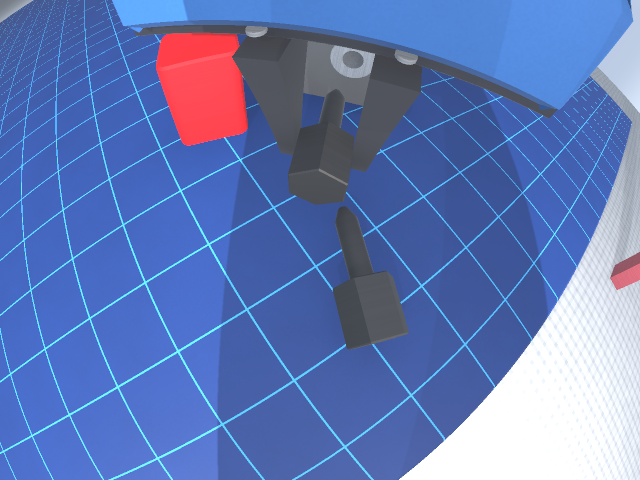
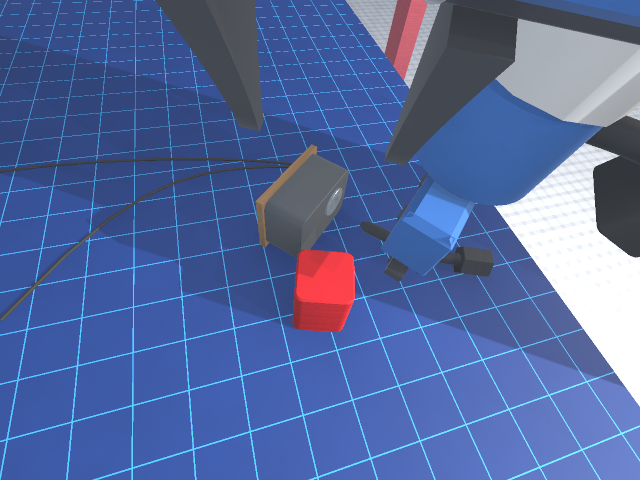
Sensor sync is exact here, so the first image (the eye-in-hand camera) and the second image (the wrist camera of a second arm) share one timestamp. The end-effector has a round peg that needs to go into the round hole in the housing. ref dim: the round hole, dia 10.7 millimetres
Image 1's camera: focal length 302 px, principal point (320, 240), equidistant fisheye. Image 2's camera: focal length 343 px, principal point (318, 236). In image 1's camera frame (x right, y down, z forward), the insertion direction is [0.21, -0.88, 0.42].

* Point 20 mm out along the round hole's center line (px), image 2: (358, 214)
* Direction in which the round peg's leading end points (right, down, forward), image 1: [0.16, -0.91, 0.38]
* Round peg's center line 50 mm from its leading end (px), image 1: (318, 181)
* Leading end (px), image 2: (361, 223)
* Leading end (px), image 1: (336, 92)
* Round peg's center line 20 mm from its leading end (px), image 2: (385, 235)
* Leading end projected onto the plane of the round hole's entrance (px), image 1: (345, 65)
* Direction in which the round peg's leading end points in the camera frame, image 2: [-0.88, -0.45, 0.18]
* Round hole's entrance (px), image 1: (353, 59)
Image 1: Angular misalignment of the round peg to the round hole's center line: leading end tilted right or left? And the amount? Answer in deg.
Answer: Left, 3°
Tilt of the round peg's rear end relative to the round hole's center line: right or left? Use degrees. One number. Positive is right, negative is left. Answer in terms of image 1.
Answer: 3
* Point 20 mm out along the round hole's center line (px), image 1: (347, 80)
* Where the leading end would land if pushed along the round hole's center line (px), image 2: (332, 208)
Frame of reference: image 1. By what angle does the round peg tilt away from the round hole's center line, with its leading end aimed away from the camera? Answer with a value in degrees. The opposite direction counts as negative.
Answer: -2
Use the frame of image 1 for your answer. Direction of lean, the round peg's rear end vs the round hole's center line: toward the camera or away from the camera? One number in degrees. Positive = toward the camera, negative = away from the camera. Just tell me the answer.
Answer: -2
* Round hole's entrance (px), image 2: (335, 202)
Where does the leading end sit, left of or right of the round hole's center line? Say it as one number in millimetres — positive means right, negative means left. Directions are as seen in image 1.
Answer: -3
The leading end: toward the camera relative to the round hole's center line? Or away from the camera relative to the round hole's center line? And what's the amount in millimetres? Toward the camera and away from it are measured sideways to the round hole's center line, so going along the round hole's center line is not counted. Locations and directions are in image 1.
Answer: Away, 5 mm
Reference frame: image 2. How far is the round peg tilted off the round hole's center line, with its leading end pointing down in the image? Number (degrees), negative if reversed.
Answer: 1
